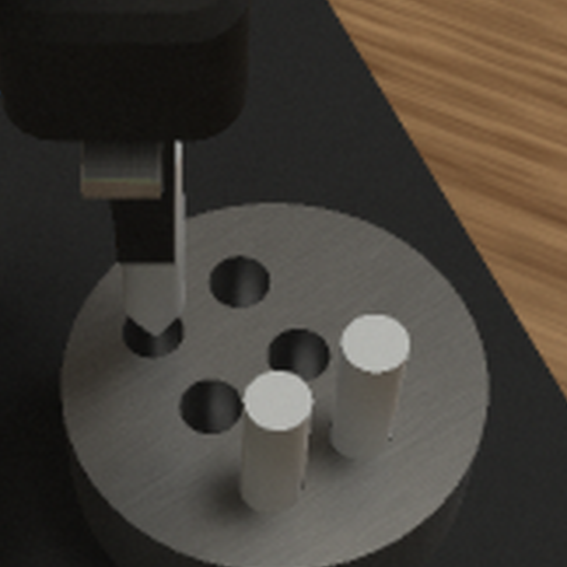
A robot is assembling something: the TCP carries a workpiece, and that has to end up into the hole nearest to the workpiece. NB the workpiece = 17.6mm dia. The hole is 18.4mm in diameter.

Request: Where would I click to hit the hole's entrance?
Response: (153, 331)
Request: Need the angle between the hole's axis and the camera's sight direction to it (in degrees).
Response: 32
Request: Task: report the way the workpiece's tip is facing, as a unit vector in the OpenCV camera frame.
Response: [0.06, 0.37, 0.93]
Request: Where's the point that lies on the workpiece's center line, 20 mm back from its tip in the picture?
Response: (153, 292)
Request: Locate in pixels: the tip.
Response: (155, 328)
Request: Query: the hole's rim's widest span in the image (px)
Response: 62
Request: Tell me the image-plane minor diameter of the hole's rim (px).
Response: 53
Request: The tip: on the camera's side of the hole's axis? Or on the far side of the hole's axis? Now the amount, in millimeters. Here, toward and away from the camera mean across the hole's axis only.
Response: 0 mm
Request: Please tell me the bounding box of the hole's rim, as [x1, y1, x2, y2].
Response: [122, 305, 184, 358]
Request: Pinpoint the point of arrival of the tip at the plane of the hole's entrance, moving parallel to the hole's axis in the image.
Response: (155, 331)
